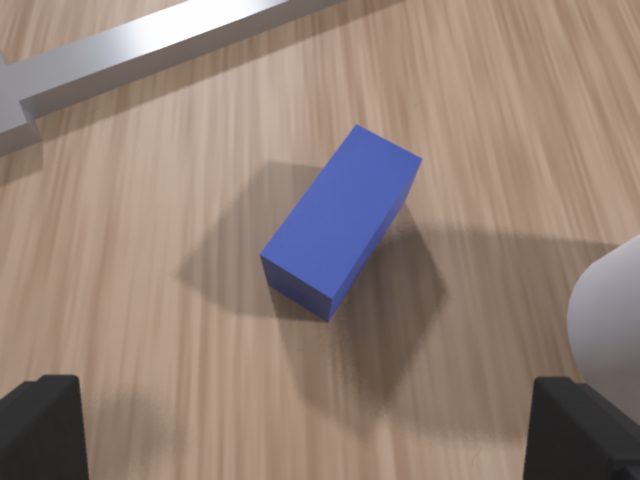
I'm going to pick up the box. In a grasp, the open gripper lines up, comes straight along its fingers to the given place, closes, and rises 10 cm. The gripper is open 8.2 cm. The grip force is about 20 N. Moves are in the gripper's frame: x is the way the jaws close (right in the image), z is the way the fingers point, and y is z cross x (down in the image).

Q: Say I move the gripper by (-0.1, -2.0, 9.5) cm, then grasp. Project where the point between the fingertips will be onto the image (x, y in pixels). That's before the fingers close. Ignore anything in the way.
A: (307, 231)

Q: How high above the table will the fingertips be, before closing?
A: 2.4 cm

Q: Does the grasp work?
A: Yes.

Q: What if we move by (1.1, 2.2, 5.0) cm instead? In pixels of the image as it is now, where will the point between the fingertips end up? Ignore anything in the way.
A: (346, 393)
